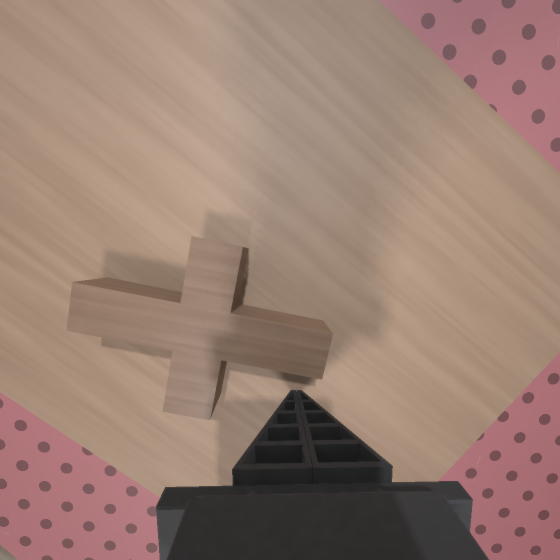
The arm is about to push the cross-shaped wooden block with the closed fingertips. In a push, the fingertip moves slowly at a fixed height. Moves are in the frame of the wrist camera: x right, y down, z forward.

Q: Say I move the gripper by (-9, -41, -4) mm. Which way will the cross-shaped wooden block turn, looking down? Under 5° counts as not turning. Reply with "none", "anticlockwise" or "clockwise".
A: anticlockwise

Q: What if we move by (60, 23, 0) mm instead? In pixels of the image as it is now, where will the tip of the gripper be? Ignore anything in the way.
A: (405, 438)
